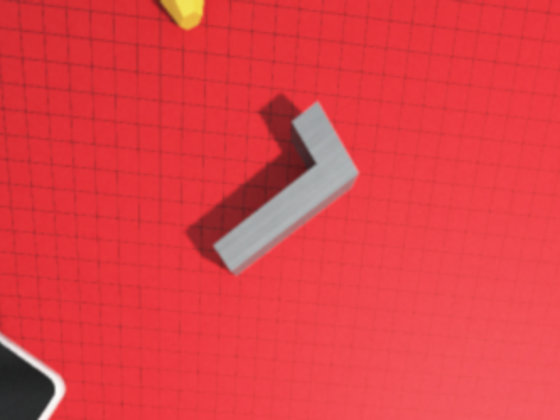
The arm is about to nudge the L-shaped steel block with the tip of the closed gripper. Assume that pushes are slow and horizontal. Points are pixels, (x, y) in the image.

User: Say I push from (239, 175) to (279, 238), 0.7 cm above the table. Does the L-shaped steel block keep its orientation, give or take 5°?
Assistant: No.

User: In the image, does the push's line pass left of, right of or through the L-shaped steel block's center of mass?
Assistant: Left of it

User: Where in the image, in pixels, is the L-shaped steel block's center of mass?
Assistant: (291, 200)

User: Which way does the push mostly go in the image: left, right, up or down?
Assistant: down
